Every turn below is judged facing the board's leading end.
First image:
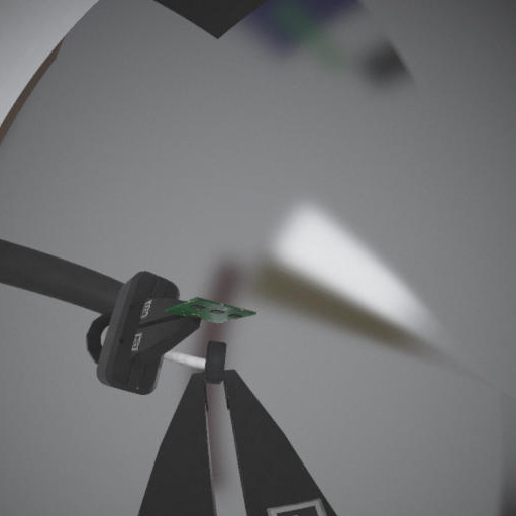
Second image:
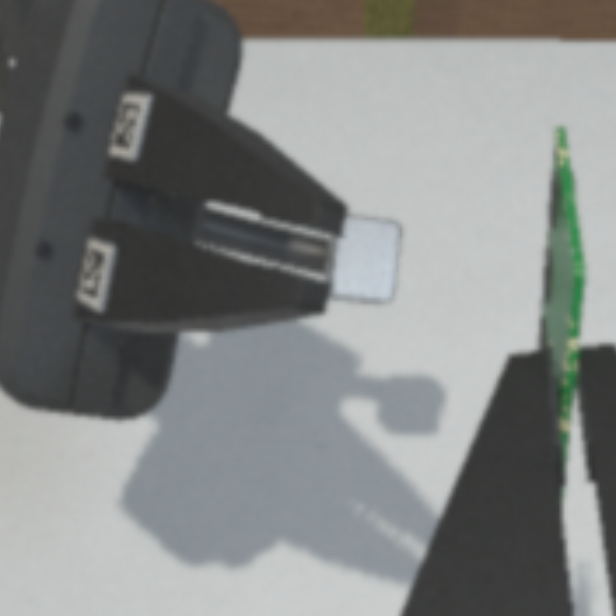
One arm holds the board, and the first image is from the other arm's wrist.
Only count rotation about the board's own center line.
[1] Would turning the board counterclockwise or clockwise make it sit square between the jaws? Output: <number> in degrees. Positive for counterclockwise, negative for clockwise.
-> -9.0
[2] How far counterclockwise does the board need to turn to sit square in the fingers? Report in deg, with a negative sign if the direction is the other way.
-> -9.0
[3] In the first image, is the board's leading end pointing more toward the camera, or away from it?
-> Toward
